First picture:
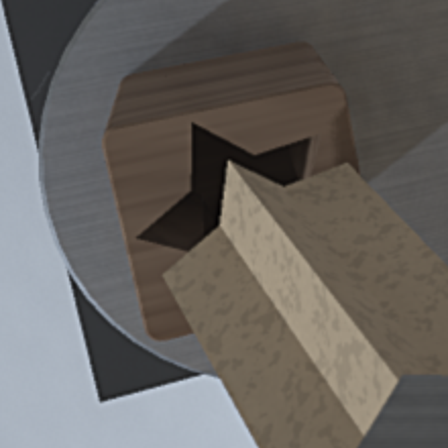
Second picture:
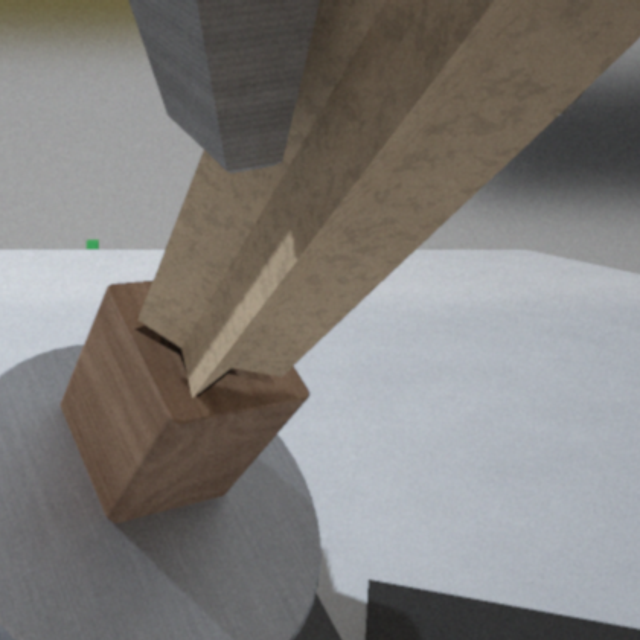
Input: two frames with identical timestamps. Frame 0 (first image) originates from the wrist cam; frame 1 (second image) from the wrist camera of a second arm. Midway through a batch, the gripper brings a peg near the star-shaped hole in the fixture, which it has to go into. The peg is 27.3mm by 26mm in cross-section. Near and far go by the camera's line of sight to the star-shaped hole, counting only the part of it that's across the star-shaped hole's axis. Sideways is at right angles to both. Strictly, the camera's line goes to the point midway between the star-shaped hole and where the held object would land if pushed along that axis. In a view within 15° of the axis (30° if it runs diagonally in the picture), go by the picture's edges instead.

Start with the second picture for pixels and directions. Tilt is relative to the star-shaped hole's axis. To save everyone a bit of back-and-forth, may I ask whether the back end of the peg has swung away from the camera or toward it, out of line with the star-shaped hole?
Toward
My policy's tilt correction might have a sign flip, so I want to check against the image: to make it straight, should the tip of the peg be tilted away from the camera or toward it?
The tip should be tilted toward the camera.
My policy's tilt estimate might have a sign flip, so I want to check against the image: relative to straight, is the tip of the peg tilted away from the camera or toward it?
The tip is tilted away from the camera.
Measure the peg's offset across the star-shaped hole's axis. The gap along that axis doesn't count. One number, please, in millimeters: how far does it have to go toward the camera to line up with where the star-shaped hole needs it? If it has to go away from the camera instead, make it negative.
-3.2 mm
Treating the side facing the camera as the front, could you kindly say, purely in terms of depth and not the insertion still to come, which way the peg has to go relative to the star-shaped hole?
Toward the back
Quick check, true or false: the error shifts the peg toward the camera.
True
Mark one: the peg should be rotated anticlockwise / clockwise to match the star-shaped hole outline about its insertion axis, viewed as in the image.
anticlockwise
